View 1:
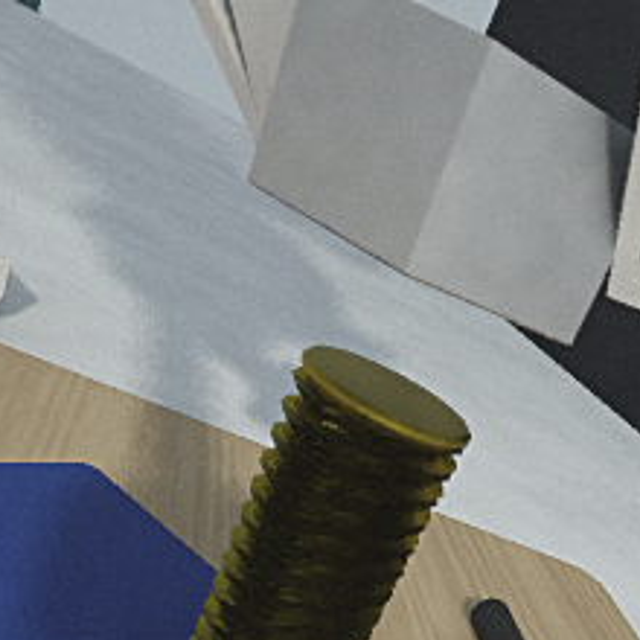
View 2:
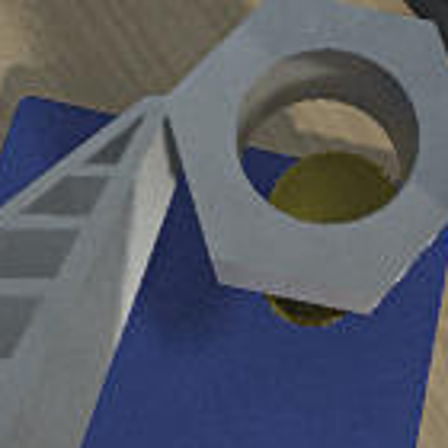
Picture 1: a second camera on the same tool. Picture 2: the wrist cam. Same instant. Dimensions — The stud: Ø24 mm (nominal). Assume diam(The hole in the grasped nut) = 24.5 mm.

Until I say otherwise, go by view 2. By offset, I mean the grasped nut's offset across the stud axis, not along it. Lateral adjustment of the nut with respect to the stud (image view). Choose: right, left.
Right
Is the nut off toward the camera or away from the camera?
away from the camera
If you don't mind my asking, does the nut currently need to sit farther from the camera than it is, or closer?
closer
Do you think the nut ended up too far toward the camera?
No
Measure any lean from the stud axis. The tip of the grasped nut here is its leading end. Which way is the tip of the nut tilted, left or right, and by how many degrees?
Right, 2 degrees
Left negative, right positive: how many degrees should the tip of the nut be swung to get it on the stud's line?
-2°
